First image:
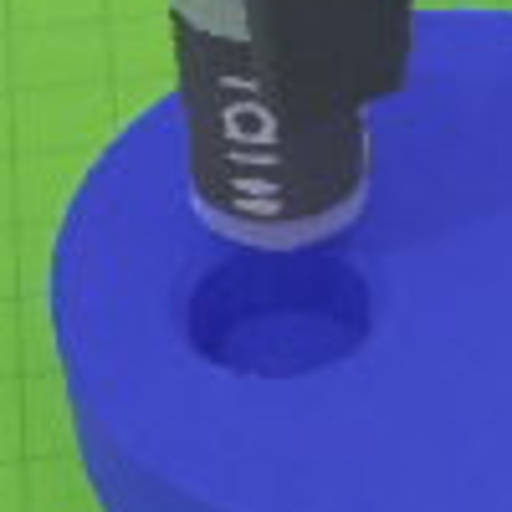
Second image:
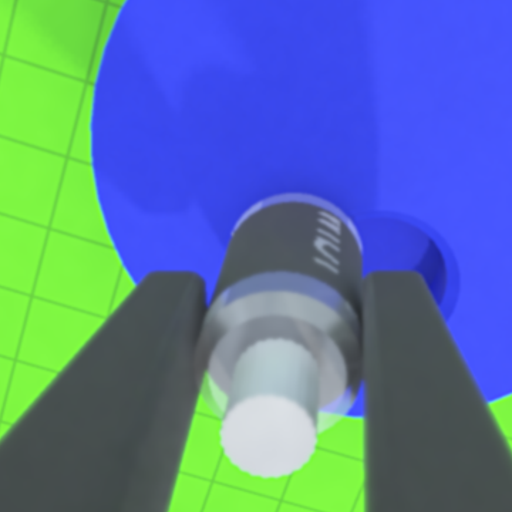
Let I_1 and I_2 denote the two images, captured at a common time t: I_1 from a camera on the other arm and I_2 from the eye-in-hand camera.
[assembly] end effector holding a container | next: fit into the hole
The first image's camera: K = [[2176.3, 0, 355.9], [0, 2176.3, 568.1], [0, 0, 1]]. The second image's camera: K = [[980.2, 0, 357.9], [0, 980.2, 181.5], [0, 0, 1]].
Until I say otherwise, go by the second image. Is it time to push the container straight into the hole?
No. Shift the container 13 mm to the right and 6 mm further from the camera. Then push it straight in.
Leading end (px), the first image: (281, 201)
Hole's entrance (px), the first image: (278, 298)
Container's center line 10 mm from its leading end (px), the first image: (275, 131)
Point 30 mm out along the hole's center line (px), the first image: (255, 76)
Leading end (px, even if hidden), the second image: (296, 250)
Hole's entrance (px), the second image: (380, 284)
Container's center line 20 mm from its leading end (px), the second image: (287, 311)
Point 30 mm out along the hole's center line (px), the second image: (385, 389)
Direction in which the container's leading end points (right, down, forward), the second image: [0.00, -0.33, 0.94]
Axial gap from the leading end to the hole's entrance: 2 mm
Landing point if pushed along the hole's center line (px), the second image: (296, 246)
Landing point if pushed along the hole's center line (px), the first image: (282, 211)
